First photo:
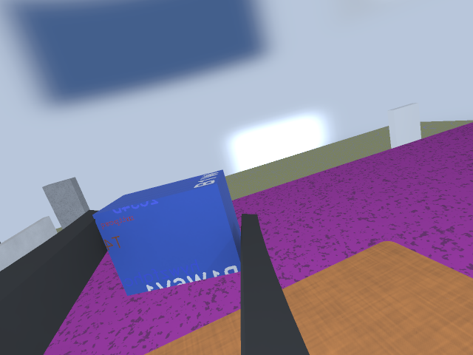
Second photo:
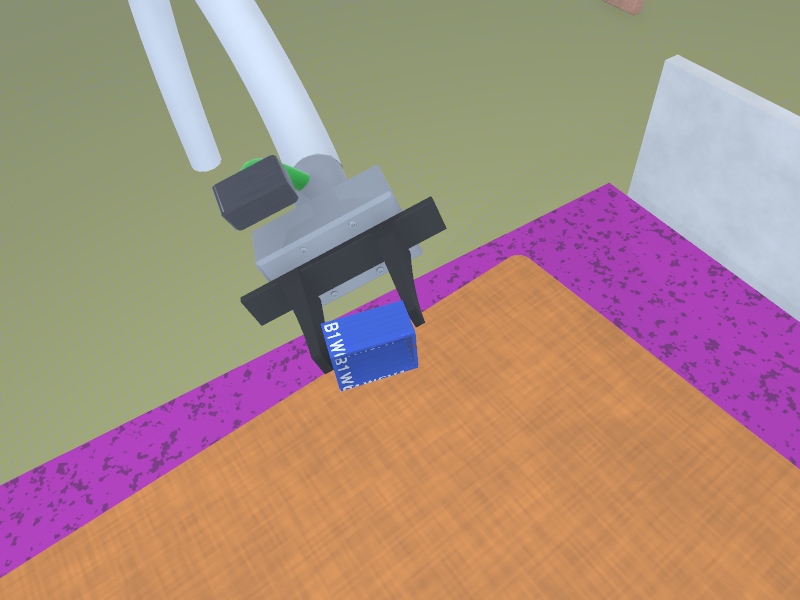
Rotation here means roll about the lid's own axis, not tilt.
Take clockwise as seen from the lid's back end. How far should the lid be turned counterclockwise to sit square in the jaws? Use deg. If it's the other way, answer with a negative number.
-16
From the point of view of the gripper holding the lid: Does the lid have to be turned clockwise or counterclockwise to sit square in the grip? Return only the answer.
Clockwise
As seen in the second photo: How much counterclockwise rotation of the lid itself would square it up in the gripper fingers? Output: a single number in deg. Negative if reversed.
+16
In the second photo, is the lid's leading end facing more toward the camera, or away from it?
Toward
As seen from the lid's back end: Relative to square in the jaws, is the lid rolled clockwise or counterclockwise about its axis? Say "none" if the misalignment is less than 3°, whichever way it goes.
Counterclockwise
